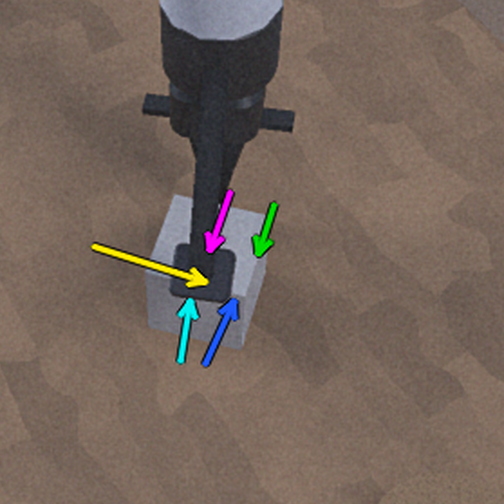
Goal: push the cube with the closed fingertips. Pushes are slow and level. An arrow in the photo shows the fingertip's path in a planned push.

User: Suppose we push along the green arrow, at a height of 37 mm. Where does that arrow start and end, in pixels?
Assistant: From [274, 204] to [258, 253]

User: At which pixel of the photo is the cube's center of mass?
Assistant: [208, 273]

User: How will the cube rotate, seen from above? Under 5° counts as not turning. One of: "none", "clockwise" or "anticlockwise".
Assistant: clockwise
